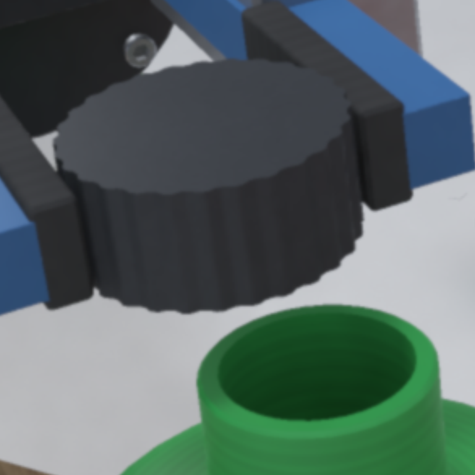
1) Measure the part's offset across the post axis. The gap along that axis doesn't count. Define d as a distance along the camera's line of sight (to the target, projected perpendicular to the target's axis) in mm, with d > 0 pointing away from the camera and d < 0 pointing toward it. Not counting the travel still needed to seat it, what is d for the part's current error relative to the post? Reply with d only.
9
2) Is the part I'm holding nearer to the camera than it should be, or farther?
It's farther than it should be.
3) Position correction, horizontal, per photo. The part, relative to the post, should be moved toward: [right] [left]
Right
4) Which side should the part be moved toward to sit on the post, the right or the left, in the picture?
right
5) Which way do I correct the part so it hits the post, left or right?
right
